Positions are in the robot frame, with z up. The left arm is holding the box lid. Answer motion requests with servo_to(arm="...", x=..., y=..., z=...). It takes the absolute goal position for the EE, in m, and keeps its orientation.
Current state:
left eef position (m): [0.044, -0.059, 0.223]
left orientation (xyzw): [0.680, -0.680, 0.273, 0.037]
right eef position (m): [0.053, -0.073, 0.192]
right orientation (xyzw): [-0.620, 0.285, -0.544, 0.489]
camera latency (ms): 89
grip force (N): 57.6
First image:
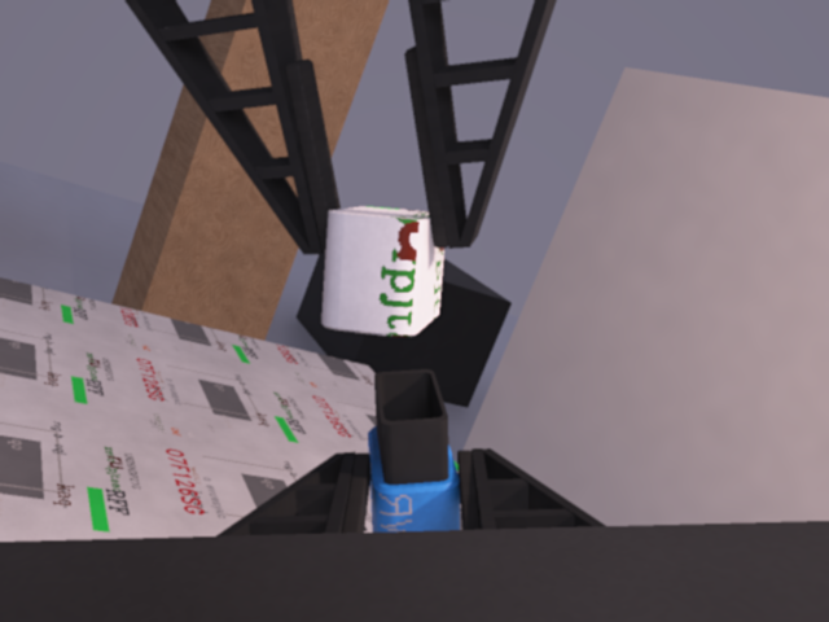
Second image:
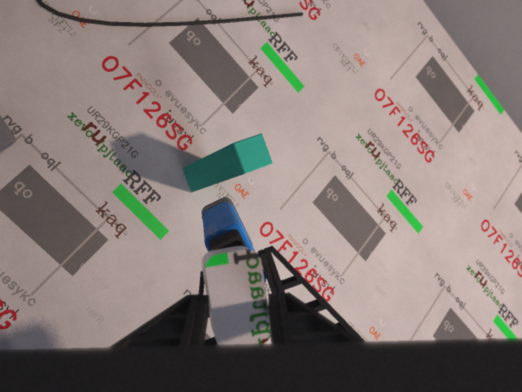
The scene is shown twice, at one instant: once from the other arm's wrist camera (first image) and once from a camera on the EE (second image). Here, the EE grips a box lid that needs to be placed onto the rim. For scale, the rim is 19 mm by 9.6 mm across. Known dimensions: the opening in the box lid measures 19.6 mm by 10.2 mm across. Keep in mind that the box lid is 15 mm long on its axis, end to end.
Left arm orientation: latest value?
[0.680, -0.680, 0.273, 0.037]

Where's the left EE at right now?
[0.044, -0.059, 0.223]
